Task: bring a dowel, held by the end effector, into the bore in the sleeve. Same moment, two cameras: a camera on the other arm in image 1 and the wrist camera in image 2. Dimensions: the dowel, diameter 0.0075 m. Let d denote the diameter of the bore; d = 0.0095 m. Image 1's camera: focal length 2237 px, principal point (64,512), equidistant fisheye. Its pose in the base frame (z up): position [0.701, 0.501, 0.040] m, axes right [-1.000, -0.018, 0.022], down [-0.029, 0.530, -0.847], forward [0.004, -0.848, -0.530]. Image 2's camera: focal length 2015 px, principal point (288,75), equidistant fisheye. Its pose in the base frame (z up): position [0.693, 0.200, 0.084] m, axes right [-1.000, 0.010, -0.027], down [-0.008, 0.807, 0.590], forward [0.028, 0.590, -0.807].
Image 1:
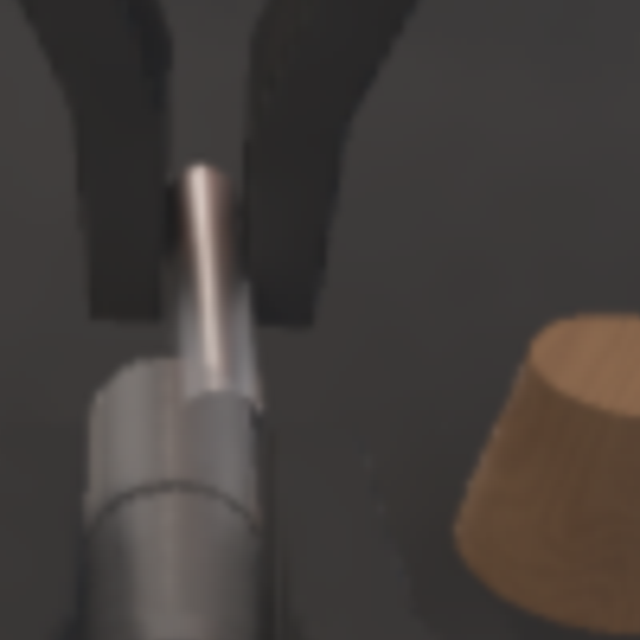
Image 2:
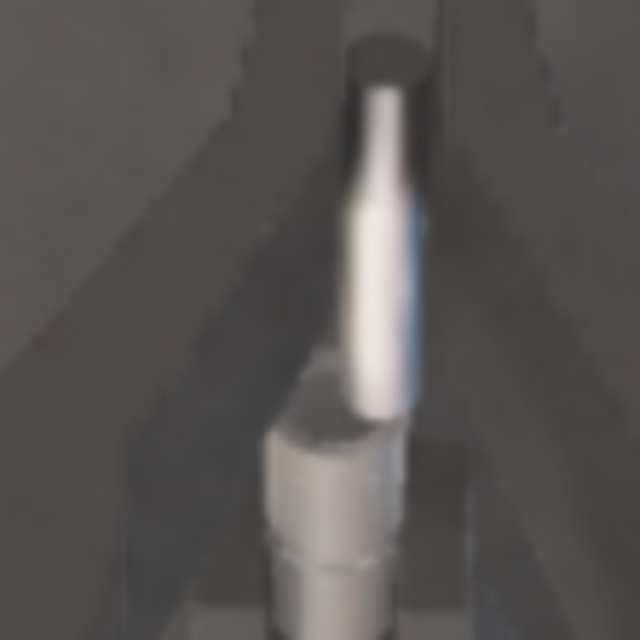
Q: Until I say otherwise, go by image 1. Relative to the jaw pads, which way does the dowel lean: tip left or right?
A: right

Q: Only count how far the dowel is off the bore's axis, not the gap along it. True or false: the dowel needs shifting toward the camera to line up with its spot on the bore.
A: True

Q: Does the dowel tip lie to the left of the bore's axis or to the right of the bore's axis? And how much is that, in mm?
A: 4 mm right

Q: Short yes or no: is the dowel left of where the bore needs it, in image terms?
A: No

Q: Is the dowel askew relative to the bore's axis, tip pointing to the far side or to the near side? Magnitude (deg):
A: 0°
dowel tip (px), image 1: (218,426)
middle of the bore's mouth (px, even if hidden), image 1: (170,425)
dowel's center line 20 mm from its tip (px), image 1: (209,305)
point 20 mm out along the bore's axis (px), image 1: (166,303)
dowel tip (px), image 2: (379,388)
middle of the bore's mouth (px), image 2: (335,402)
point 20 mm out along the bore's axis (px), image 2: (337,255)
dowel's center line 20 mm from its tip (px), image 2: (382,240)
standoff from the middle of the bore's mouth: 1 mm
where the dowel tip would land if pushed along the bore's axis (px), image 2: (379,396)
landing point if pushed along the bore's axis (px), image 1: (219,434)
